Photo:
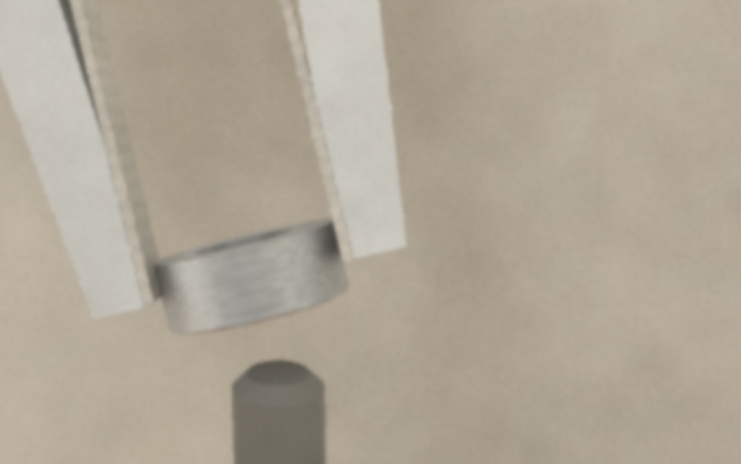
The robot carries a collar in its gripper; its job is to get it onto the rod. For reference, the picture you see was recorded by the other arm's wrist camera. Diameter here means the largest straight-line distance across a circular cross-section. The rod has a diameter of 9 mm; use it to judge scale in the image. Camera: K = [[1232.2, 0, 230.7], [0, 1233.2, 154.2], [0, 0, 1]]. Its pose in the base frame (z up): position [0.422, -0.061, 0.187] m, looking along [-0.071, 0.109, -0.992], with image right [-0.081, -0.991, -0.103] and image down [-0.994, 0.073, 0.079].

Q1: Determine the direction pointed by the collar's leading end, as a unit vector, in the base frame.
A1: [-0.99, -0.16, 0.05]
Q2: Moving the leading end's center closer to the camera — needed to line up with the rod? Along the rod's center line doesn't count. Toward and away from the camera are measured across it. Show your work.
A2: Leading end at (259, 309), rod at (277, 372)
Gap along the axis ≈ 4.9 mm
Pushed straight on, it lands at (260, 356)
Its miss has a component of 16.3 px farther from the camera
Scale that way ≈ 4.08 px/mm
Offset = 16.3 / 4.08 = 4.0 mm
Answer: yes
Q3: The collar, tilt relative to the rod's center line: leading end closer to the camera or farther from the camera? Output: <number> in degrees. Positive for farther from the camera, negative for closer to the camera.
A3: -13
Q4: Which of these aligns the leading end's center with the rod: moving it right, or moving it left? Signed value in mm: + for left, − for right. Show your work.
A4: Leading end at (259, 309), rod at (277, 372)
Gap along the axis ≈ 4.9 mm
Pushed straight on, it lands at (260, 356)
Its miss has a component of 16.7 px left
Scale that way ≈ 10.25 px/mm
Offset = 16.7 / 10.25 = 1.6 mm
Answer: -1.6
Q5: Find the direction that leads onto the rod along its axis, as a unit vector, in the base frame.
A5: [-0.99, 0.07, -0.16]
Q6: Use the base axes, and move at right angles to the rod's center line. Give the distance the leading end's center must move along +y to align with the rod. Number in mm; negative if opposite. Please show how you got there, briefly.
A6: Move right ≈ 1.6 mm, along [-0.06, -1.00, -0.08]
Move farther from the camera ≈ -4.0 mm, along [0.16, 0.07, -0.98]
y: 1.6 × -1.0 + -4.0 × 0.07 = -1.9 mm
Answer: -1.9
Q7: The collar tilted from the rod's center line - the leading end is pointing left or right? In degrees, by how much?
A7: 12° right
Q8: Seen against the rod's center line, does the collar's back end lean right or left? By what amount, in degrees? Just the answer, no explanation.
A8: 12° left
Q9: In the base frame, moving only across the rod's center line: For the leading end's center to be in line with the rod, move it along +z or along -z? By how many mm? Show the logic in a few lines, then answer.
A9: Move right ≈ 1.6 mm, along [-0.06, -1.00, -0.08]
Move farther from the camera ≈ -4.0 mm, along [0.16, 0.07, -0.98]
z: 1.6 × -0.08 + -4.0 × -0.98 = 3.8 mm
Answer: 3.8 mm +z
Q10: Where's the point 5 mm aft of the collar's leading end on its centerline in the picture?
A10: (247, 260)
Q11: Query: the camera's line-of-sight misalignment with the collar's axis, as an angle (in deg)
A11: 83
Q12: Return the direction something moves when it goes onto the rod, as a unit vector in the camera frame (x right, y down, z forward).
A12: [0.03, 0.97, 0.23]
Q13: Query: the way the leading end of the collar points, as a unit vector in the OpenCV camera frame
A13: [0.24, 0.97, 0.00]
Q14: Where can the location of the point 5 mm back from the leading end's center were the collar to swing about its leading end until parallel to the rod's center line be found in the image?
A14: (258, 261)
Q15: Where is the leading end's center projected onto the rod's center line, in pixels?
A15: (276, 324)
